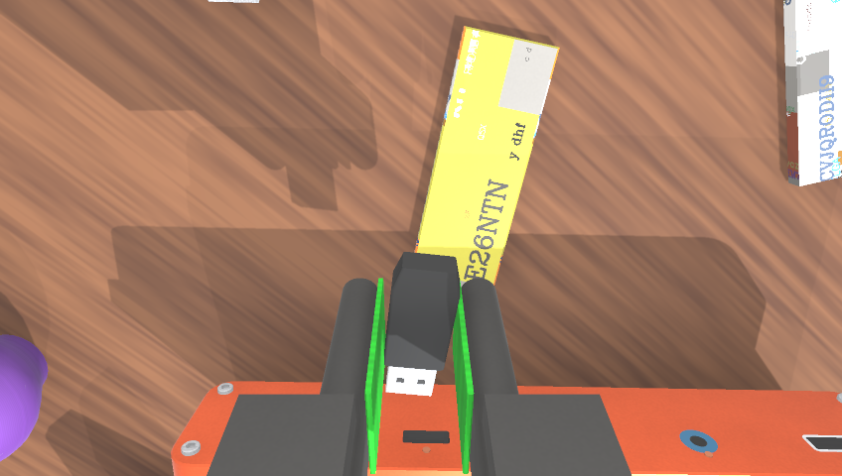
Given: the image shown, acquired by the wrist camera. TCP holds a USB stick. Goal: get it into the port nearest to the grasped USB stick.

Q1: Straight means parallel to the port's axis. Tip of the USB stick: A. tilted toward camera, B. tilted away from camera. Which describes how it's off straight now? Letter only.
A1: B
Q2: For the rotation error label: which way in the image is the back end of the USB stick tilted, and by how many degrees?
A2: Right, 6°
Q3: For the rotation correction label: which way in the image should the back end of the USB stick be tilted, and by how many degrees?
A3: Left, 6°
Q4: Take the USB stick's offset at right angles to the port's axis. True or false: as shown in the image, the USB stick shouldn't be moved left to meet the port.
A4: True
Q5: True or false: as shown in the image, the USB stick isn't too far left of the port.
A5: False
